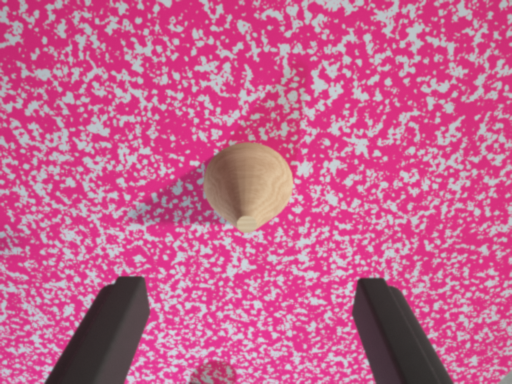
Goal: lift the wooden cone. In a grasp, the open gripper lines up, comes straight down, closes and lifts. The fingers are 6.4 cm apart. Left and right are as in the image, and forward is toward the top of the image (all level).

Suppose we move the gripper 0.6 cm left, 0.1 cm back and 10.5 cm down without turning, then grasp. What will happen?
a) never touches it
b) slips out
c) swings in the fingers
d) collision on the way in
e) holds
b

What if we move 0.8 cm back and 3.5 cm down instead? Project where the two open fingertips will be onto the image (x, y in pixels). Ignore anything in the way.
(174, 250) and (329, 251)
